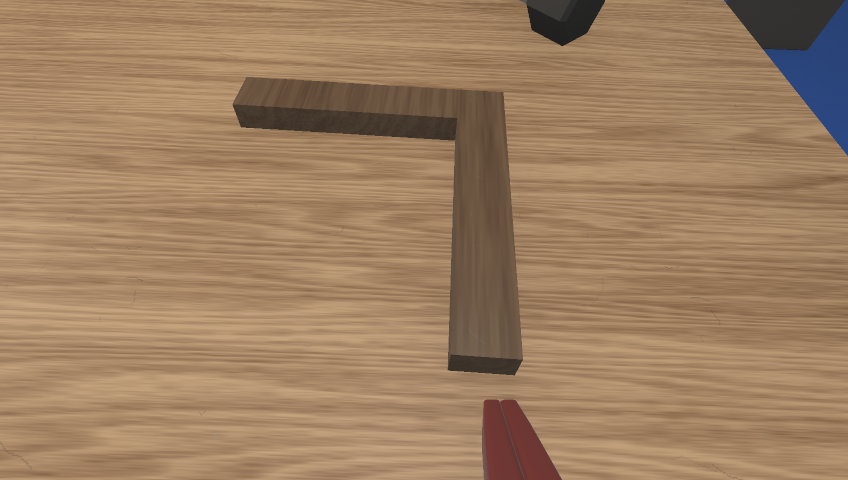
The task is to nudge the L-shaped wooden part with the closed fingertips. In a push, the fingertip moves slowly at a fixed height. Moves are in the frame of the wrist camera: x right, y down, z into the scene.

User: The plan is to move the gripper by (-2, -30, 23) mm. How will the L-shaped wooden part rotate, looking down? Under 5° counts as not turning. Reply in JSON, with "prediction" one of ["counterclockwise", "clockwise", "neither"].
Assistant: {"prediction": "neither"}

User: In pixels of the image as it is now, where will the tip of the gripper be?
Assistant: (483, 315)

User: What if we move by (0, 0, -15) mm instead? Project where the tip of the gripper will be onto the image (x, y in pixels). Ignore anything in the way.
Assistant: (506, 432)
